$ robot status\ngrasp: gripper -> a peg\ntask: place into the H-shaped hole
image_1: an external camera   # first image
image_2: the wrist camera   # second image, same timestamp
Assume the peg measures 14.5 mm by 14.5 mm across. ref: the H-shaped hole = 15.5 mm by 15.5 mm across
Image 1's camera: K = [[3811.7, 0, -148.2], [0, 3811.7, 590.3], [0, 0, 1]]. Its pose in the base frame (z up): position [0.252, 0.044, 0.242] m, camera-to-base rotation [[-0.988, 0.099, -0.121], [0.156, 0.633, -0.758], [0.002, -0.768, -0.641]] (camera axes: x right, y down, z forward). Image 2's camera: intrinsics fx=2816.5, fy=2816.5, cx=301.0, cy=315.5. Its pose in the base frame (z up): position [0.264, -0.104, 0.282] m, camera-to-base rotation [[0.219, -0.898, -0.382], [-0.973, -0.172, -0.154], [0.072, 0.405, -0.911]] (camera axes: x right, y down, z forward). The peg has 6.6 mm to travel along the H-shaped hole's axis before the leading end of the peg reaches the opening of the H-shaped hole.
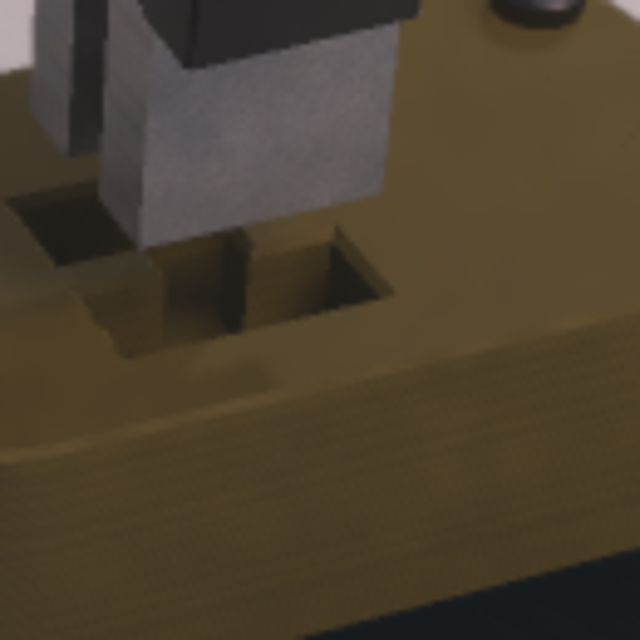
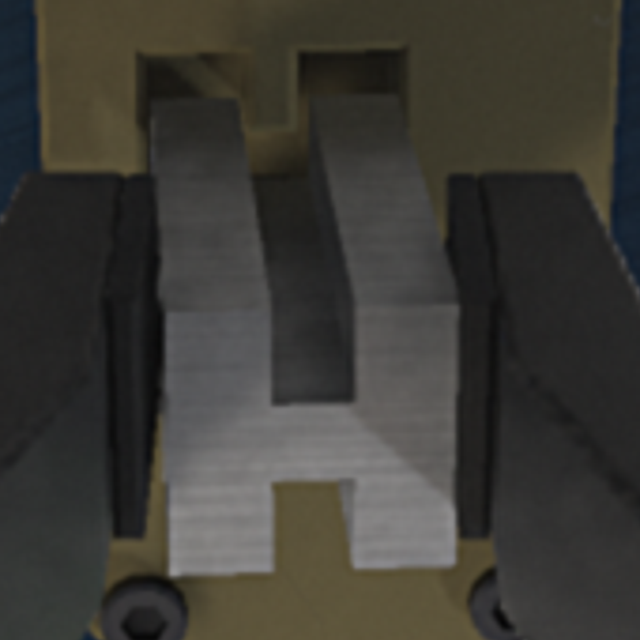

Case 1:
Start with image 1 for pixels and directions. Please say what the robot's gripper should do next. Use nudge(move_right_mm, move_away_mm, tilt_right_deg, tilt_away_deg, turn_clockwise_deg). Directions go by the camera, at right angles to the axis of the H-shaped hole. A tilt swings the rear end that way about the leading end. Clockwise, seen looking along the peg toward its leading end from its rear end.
nudge(0.0, 0.4, 0, 0, 0)
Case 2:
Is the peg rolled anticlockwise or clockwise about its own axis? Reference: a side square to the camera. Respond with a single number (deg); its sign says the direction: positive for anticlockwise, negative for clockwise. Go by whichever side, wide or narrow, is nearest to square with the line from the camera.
27.9
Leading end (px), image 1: [202, 151]
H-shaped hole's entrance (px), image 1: [196, 246]
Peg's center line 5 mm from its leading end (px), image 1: [208, 74]
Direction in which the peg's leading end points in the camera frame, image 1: [0.00, 0.77, 0.64]
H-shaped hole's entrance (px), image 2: [272, 174]
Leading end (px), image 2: [274, 211]
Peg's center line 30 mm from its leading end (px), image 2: [312, 435]
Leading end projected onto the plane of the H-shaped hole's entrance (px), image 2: [267, 171]
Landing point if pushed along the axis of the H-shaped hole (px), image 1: [195, 250]
